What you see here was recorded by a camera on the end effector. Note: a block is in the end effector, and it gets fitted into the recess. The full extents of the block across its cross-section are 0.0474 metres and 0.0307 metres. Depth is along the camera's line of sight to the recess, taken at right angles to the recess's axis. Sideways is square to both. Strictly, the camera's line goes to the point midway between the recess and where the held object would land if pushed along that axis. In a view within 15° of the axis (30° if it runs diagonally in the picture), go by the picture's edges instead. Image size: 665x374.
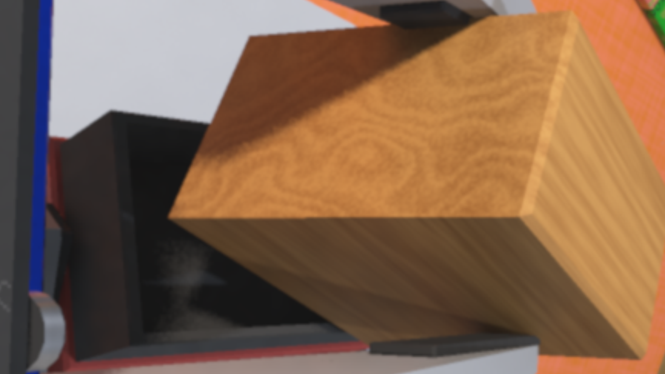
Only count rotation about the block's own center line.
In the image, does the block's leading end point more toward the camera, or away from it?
away
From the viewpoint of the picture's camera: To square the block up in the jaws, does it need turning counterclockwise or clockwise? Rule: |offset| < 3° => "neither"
counterclockwise
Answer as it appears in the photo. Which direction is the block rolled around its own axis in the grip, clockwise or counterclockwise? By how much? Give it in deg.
24° clockwise
